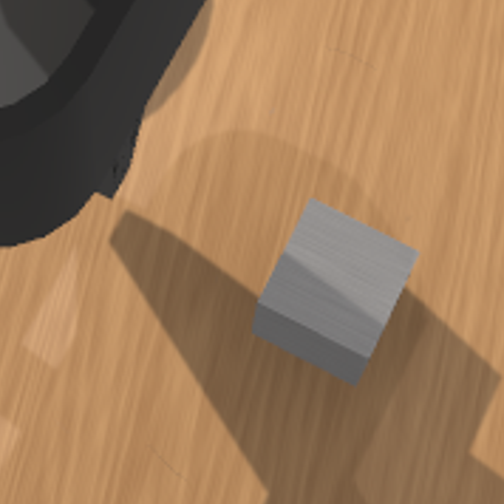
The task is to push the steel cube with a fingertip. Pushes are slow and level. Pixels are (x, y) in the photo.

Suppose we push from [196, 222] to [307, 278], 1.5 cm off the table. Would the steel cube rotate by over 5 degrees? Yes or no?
No
